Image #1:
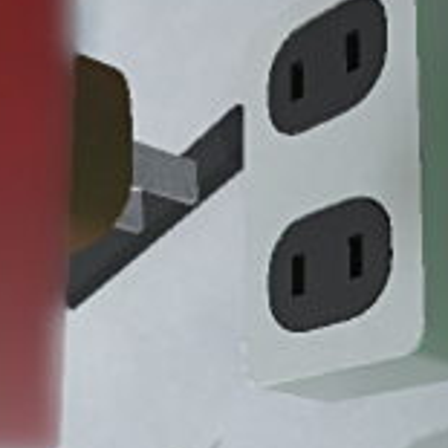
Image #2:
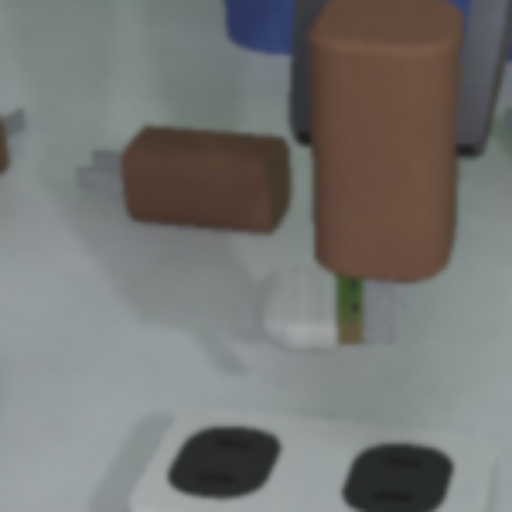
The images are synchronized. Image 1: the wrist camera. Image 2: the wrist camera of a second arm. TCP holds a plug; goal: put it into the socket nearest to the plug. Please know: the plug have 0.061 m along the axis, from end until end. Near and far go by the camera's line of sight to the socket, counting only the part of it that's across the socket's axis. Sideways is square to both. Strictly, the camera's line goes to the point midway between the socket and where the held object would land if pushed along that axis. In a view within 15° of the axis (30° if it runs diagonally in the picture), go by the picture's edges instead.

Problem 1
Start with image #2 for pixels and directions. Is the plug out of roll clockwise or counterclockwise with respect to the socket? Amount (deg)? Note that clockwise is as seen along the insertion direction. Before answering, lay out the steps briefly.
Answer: Across its leading end, its midline runs from (369,324) to (401,327)
Matched to the socket, that would run from (369,323) to (401,327)
So it's rolled about 2° counterclockwise
Answer: counterclockwise, 2°
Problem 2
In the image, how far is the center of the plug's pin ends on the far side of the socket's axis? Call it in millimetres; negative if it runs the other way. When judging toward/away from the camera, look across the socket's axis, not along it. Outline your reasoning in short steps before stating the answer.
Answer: Image #2: leading end at (385,325), socket at (398,478)
Image #1: leading end at (167,199), socket at (326,265)
Let g be the gap along the axis, d the offset away from image #2's camera, and s the offset to the right in image #2
s ≈ -2.1 mm
In image #2 it looks 30.0 mm out along the axis: 0.81 g + 0.59 d = 30.0
In image #1 it looks 26.1 mm out along the axis: 0.69 g - 0.55 d - 0.47 s = 26.1
Solving: g = 36.7 mm, d = 0.4 mm
Answer: 0.4
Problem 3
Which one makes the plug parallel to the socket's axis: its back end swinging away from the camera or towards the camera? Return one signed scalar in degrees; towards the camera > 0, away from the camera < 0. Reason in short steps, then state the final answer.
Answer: Leading end at (385,325)
50 mm back along its center line: (387,80)
If it were straight, that would be at (381,79)
The difference has a component of 1.3 px towards the camera
At about 2.13 px/mm, that's 1.3 / 2.13 = 0.6 mm
Its back end leans asin(0.6 / 50) = 1° that way, so its leading end points away from the camera
Answer: -1
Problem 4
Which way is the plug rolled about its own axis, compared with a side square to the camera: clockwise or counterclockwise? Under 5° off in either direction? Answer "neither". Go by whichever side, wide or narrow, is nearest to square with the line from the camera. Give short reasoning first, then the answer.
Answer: Across its leading end, its midline runs from (369,324) to (401,327)
Square to the camera, that would run from (369,325) to (401,325)
So it's rolled about 9° clockwise
Answer: clockwise
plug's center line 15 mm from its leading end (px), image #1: (89,175)
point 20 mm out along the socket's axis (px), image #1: (244,238)
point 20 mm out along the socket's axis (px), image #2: (397,399)
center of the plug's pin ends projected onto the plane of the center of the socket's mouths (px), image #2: (388,477)
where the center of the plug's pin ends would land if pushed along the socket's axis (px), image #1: (326,253)
